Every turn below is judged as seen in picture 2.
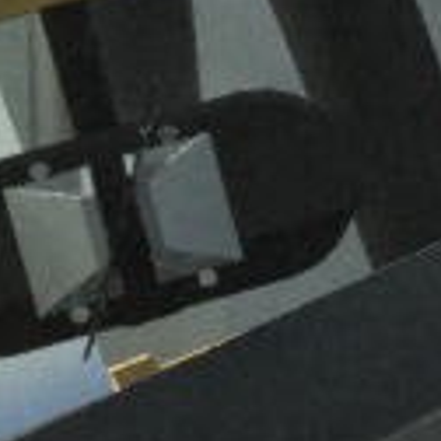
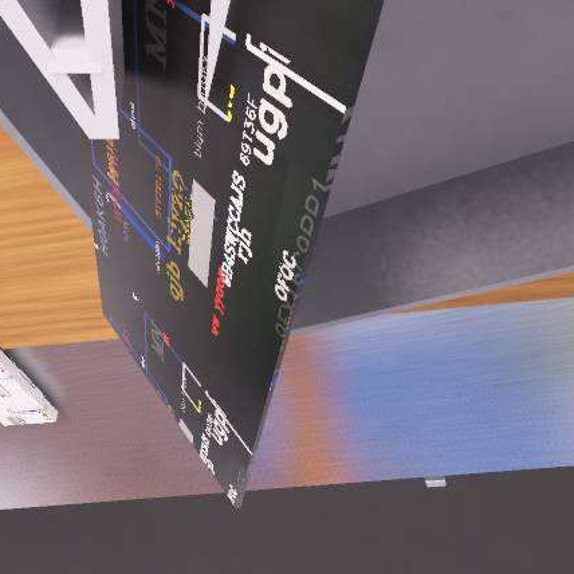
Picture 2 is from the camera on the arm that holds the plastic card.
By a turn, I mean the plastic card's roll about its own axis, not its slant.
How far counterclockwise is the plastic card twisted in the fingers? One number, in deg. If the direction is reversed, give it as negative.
+30
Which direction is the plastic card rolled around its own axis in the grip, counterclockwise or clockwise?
Counterclockwise
